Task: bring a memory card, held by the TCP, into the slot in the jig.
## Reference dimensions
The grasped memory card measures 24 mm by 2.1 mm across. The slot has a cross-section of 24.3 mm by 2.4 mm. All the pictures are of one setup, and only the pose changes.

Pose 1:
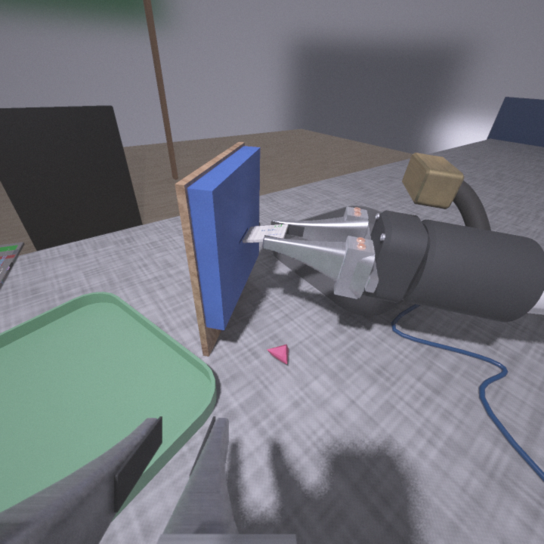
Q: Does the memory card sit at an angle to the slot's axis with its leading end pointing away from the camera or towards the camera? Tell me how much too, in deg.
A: 6° away

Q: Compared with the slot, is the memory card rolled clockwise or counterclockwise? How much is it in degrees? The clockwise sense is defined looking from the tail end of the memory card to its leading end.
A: 0°

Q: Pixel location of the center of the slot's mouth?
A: x=243, y=235

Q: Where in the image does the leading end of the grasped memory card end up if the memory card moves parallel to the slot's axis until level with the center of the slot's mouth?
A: x=244, y=234

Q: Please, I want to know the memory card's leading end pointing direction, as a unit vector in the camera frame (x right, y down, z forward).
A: [-0.96, 0.03, 0.26]

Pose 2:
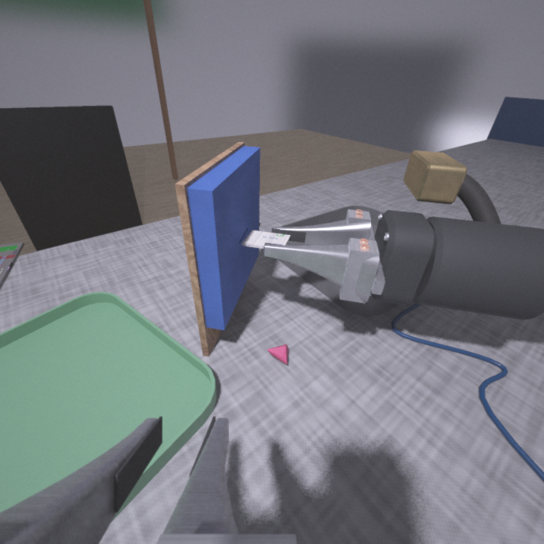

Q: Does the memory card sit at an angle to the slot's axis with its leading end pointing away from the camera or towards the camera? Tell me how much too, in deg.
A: 5° away

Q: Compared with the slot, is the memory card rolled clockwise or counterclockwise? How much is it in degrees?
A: 2° clockwise

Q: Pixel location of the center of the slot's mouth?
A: x=243, y=235

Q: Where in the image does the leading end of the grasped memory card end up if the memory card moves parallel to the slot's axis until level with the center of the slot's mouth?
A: x=242, y=236

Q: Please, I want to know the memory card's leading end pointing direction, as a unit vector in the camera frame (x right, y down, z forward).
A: [-0.96, -0.16, 0.22]

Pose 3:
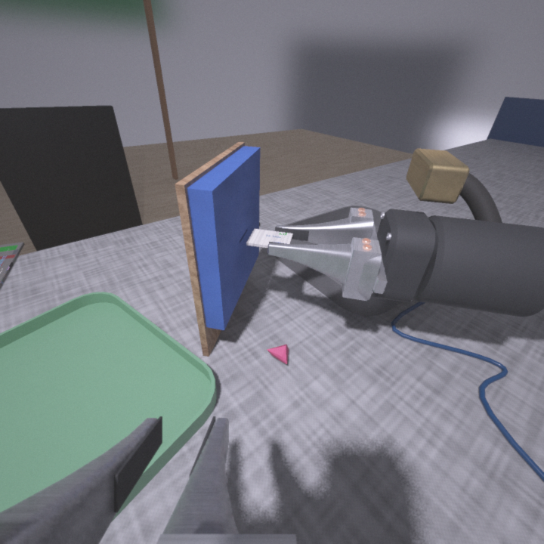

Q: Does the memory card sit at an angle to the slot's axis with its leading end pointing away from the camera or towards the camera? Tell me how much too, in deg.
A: 0°

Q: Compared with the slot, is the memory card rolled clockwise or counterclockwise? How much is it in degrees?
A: 0°

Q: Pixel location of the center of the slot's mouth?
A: x=243, y=235

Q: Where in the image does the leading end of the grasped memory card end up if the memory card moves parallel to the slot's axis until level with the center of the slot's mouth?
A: x=243, y=235

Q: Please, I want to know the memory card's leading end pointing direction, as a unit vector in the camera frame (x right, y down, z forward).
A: [-0.98, -0.14, 0.14]

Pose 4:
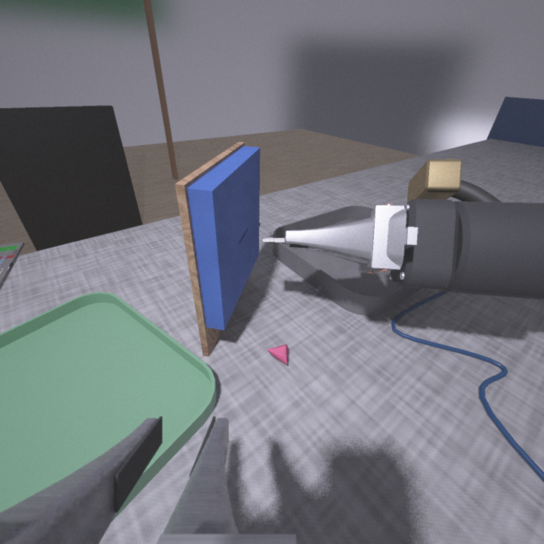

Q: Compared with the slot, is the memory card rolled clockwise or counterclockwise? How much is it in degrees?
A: 26° clockwise

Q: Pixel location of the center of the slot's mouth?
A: x=243, y=235

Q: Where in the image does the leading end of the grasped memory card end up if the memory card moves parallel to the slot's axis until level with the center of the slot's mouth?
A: x=242, y=236

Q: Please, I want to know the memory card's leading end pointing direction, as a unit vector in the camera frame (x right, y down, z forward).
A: [-0.99, -0.03, 0.14]

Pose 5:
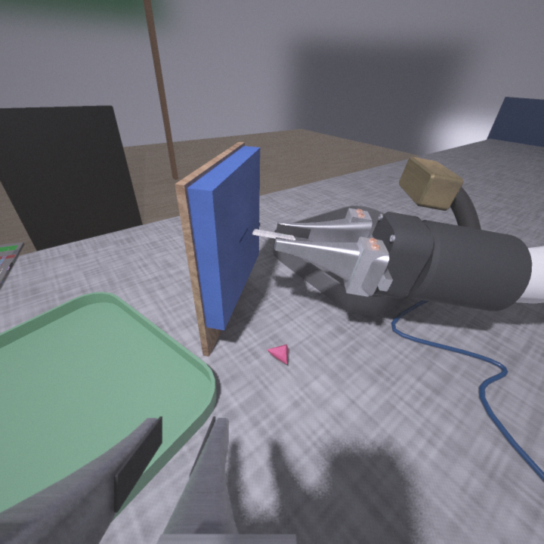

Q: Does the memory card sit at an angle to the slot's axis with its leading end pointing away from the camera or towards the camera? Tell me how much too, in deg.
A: 10° towards

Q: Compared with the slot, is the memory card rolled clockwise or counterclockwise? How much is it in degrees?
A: 23° clockwise

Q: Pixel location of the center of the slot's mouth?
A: x=243, y=235

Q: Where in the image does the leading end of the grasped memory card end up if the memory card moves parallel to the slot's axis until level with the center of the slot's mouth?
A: x=243, y=230

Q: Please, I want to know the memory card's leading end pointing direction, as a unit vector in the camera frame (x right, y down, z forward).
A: [-0.99, -0.17, -0.04]

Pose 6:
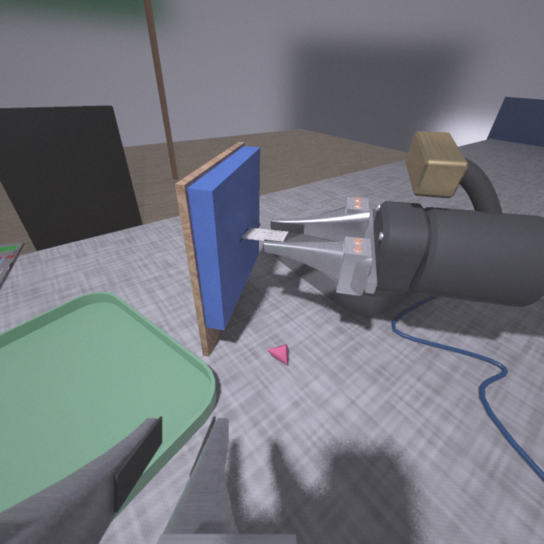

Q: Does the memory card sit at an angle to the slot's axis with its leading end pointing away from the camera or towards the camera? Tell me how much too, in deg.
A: 1° away

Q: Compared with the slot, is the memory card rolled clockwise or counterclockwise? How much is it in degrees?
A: 11° clockwise

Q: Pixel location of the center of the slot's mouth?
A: x=243, y=235

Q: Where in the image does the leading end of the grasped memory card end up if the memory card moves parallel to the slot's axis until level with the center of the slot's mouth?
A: x=244, y=232

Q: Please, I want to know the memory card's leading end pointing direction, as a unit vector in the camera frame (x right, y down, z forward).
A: [-0.98, -0.13, 0.17]

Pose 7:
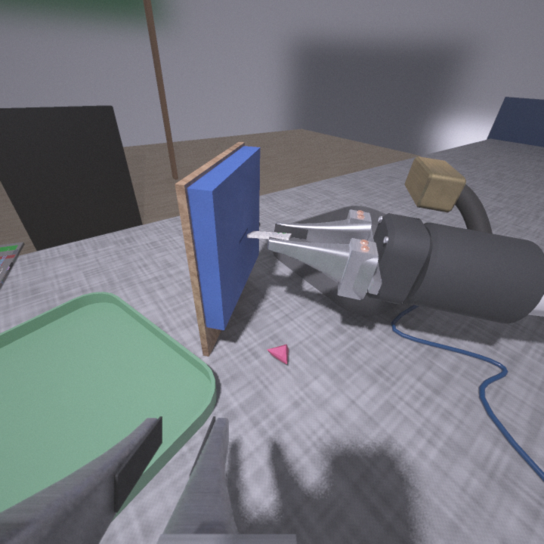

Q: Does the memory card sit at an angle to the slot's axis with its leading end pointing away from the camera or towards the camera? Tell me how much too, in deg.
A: 1° towards

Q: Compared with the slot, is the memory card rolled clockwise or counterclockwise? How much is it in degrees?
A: 20° clockwise

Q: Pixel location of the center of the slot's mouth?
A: x=243, y=235

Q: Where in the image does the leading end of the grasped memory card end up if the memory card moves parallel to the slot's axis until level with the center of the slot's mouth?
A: x=245, y=233

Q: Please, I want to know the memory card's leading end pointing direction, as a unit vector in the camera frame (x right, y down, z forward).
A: [-0.99, -0.09, 0.13]

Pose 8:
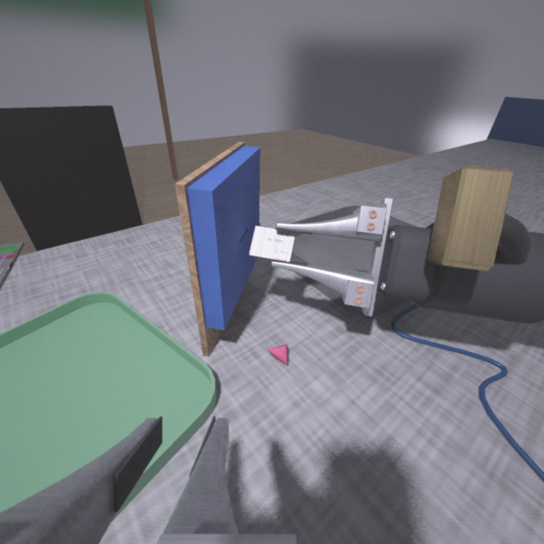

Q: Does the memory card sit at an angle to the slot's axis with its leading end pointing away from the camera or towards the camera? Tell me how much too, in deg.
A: 0°

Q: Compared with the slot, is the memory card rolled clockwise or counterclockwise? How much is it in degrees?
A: 42° counterclockwise

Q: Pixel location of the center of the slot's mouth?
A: x=243, y=235

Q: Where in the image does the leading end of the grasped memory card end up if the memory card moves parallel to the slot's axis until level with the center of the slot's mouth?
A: x=242, y=239

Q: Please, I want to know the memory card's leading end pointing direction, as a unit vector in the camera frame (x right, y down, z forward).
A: [-0.97, -0.18, 0.13]
